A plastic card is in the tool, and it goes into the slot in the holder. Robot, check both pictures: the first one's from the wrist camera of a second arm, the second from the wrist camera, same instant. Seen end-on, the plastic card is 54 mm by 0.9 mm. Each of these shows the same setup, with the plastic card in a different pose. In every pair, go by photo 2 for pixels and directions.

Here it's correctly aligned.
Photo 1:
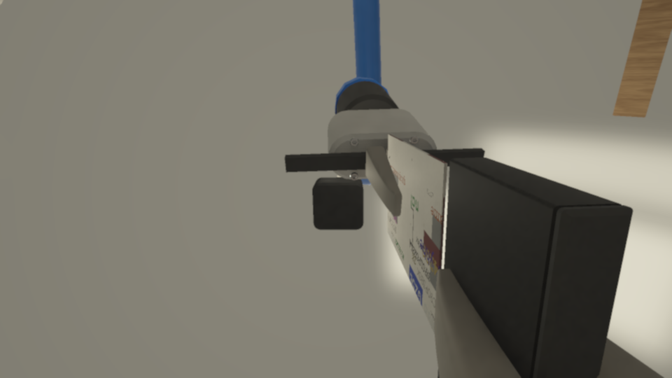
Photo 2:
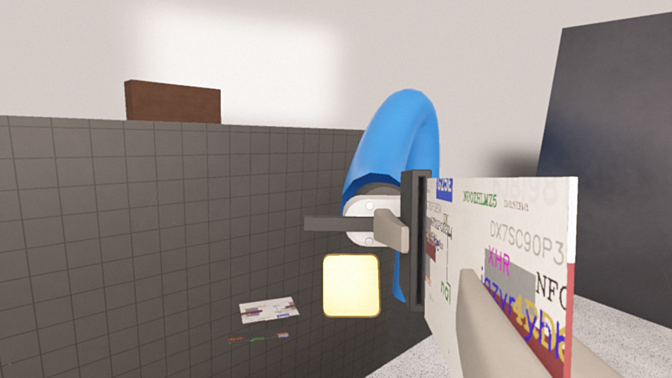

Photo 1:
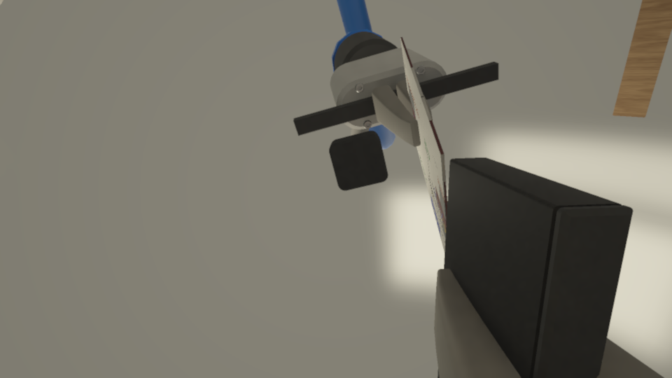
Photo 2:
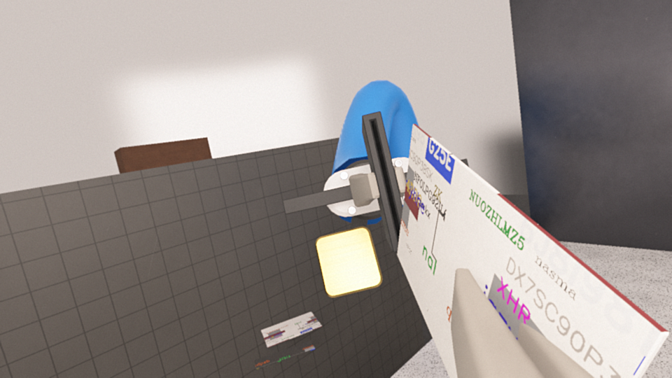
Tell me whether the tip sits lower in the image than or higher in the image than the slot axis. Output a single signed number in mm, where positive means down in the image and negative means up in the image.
6

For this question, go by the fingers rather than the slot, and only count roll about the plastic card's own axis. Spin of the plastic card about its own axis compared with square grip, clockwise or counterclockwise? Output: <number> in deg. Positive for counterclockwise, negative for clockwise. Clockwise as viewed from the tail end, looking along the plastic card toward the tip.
-2

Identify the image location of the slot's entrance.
(386, 181)

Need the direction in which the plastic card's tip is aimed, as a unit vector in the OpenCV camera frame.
[-0.09, -0.43, 0.90]

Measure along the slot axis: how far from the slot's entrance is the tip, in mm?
20 mm

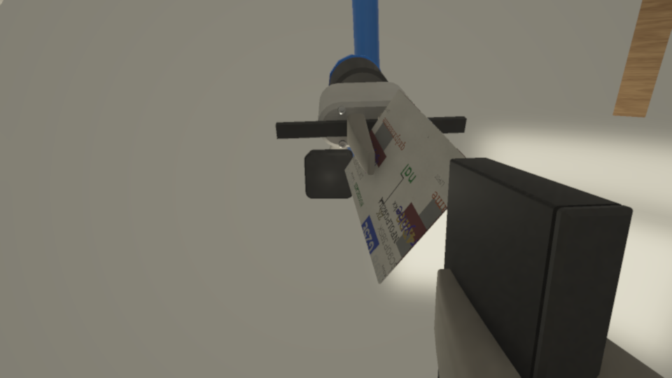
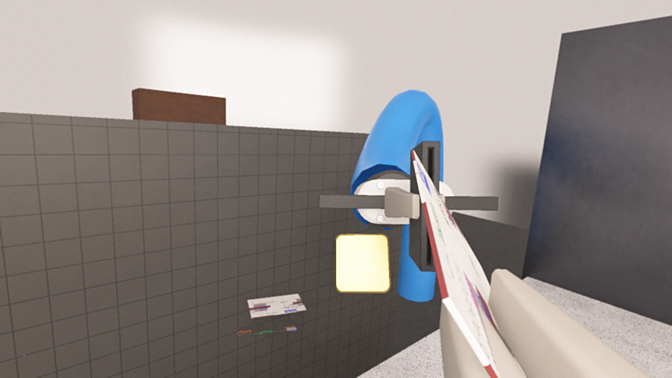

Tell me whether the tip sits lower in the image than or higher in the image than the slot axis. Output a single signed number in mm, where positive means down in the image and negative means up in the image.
0

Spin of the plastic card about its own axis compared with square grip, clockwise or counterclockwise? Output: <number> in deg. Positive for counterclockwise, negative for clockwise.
32

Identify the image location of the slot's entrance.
(430, 206)

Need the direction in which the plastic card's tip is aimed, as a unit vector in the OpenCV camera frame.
[0.17, -0.32, 0.93]

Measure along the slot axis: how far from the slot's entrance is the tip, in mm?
31 mm

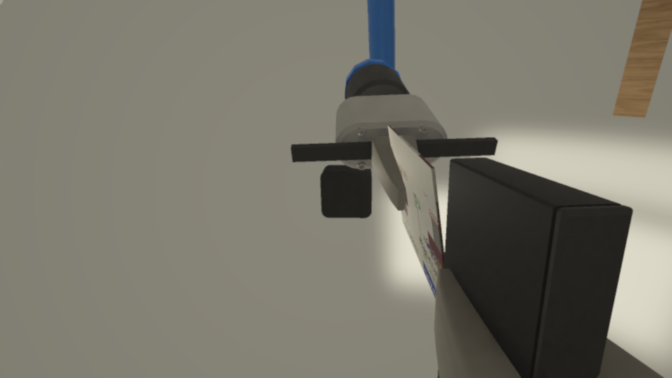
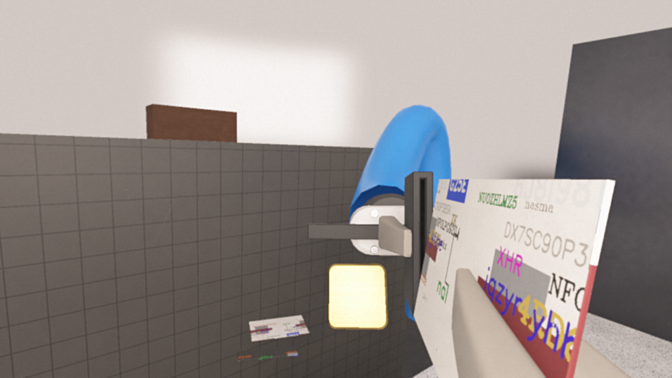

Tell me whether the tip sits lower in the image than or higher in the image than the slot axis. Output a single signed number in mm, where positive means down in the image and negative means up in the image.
0

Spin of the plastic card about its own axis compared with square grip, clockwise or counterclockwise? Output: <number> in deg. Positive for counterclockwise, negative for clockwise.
-9

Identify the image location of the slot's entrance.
(422, 244)

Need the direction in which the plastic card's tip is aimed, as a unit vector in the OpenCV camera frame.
[0.07, -0.03, 1.00]

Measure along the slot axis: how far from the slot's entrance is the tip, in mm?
11 mm
